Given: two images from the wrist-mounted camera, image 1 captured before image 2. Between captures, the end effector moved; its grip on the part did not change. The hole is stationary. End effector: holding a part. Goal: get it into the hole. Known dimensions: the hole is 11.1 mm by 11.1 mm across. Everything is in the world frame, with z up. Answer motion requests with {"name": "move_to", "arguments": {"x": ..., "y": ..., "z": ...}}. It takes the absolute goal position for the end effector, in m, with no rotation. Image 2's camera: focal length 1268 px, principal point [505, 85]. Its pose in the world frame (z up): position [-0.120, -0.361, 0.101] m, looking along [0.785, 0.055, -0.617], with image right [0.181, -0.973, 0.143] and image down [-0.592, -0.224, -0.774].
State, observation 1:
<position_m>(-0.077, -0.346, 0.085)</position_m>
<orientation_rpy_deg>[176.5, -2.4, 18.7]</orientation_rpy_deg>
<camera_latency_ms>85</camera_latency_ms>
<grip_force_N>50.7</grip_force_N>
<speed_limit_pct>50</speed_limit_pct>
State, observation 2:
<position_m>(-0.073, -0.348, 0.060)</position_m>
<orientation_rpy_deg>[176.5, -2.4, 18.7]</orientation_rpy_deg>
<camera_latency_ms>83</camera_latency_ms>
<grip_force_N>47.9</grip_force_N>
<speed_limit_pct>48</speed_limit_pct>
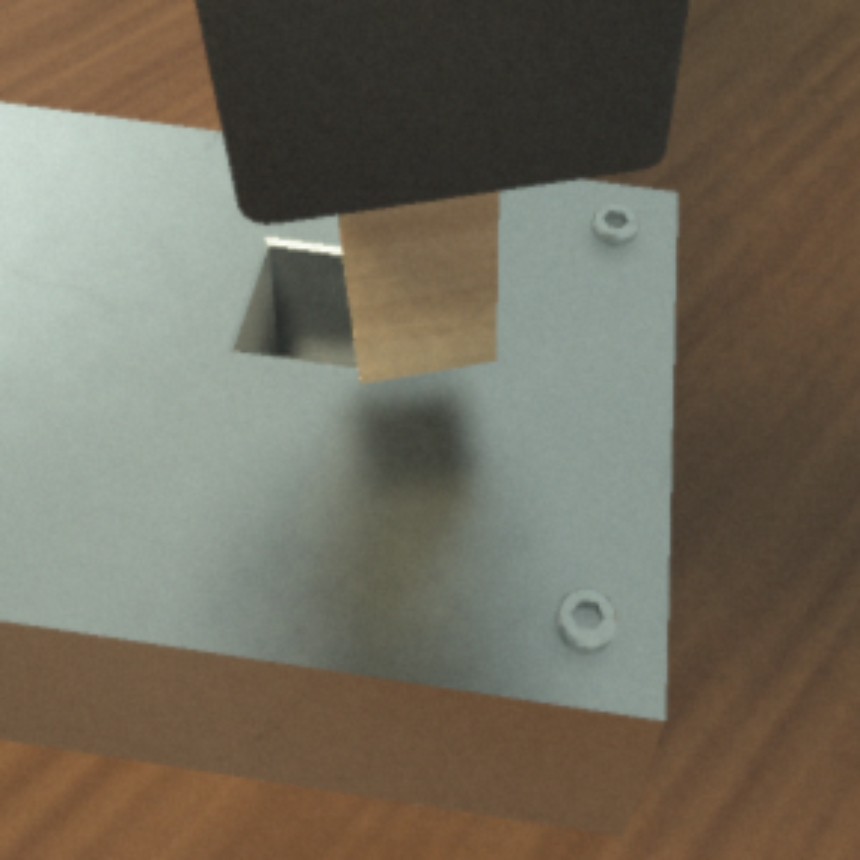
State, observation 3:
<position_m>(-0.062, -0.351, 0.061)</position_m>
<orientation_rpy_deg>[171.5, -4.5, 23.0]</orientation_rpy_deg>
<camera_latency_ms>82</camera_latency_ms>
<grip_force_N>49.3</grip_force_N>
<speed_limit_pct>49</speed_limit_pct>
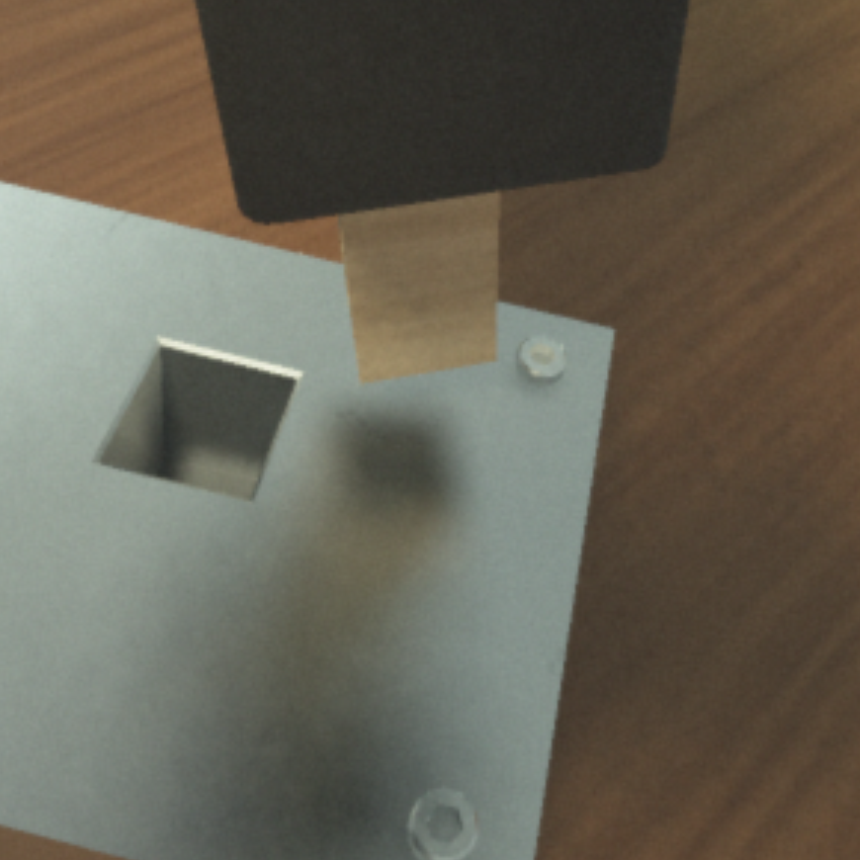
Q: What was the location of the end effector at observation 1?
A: (-0.077, -0.346, 0.085)

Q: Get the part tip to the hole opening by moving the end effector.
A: {"name": "move_to", "arguments": {"x": -0.069, "y": -0.337, "z": 0.053}}
